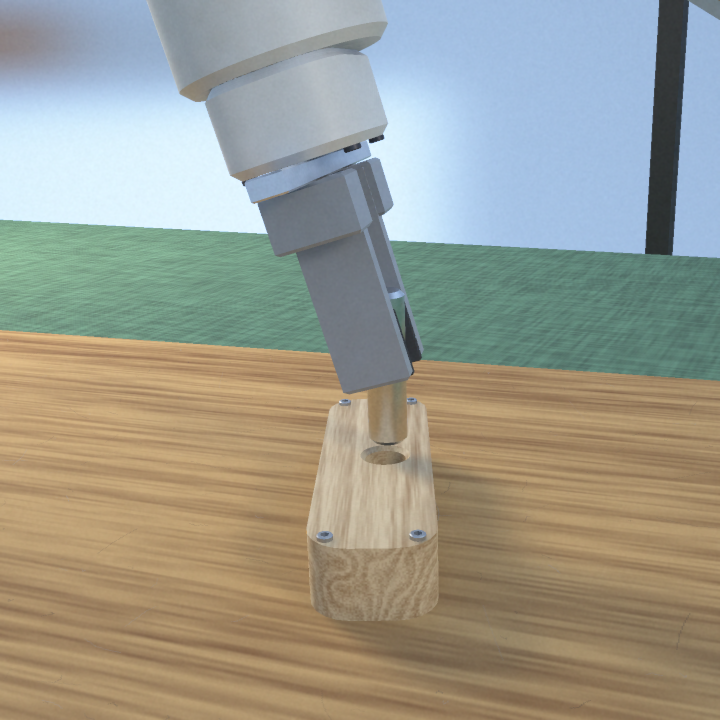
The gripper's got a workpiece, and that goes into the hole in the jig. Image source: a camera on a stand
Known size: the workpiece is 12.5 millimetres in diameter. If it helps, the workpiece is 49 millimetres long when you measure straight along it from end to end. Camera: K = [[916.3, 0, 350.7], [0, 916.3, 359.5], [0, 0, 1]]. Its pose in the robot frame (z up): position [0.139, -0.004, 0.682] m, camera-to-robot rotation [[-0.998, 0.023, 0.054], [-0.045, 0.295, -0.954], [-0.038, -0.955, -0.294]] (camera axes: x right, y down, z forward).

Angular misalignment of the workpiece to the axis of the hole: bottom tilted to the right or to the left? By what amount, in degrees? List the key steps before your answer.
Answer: Bottom at [388, 439]
10 mm back along its center line: [387, 410]
If it were straight, that would be at [387, 410]
The difference has a component of 0.0 px to the right
At about 3.15 px/mm, that's 0.0 / 3.15 = 0.0 mm
Its rear end leans asin(0.0 / 10) = 0° that way
Final answer: 0°
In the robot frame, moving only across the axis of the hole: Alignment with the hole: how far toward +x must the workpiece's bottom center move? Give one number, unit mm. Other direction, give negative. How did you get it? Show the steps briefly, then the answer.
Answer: Move to the right ≈ -1.1 mm, along [-1.00, -0.02, 0.00]
Move further from the camera ≈ -0.2 mm, along [0.02, -1.00, 0.00]
x: -1.1 × -1.0 + -0.2 × 0.02 = 1.1 mm
Final answer: 1.1
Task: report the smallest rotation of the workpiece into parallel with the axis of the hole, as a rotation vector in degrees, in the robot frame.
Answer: [0, 0, 0]
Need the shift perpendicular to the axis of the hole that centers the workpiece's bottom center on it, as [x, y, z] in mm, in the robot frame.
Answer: [1.1, 0.2, 0.0]
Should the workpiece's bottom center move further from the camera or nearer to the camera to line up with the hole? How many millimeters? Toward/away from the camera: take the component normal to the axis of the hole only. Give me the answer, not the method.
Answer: Nearer, 0.2 mm
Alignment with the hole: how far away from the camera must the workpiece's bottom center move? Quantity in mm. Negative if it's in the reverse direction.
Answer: -0.2
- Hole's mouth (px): [385, 454]
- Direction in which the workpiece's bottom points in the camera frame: [0.04, 0.96, 0.29]
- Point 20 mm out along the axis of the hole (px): [383, 396]
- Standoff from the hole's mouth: 5.1 mm
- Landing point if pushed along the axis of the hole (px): [388, 454]
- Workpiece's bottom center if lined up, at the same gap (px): [384, 440]
